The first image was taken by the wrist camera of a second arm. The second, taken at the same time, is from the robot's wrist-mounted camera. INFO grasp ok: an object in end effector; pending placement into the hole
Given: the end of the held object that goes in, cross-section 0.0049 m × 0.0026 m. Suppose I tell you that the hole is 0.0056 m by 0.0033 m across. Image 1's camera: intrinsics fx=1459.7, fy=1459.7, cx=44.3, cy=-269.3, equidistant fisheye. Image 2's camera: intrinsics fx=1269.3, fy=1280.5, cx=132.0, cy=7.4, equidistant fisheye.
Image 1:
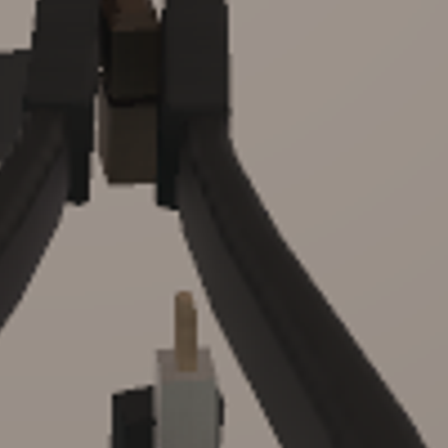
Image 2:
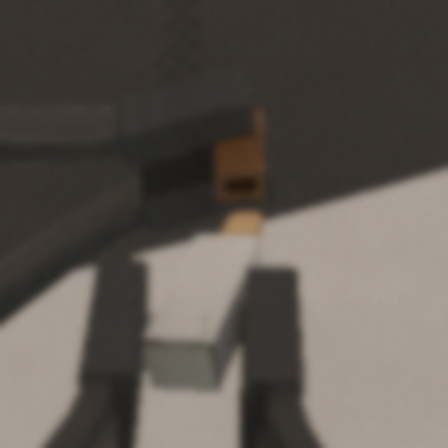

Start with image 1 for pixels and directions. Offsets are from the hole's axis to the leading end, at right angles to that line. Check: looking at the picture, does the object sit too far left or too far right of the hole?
Too far right

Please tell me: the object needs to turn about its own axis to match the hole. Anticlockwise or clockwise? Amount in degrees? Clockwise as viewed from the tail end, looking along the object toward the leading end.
Unclear from this view: somewhere between 19° clockwise and 15° anticlockwise. A closer look or another angle would help.

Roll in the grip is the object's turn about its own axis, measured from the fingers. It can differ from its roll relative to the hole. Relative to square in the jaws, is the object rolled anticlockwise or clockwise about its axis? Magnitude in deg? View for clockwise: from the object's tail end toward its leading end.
Hard to tell from this view: somewhere between 11° clockwise and 23° anticlockwise. A closer look or another angle would help.

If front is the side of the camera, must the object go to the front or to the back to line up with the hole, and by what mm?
To the front, 3.9 mm.

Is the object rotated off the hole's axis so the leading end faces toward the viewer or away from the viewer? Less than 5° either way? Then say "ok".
Away
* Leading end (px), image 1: x=185, y=296
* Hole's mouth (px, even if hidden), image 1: x=126, y=165
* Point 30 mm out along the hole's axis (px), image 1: x=120, y=337
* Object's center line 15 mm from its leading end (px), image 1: x=185, y=388
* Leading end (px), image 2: x=249, y=218
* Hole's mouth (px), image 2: x=240, y=186
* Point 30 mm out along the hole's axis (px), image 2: x=240, y=286
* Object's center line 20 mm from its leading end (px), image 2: x=214, y=294
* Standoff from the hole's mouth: 25.3 mm
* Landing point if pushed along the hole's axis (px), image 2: x=248, y=139
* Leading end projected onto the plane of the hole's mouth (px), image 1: x=195, y=149
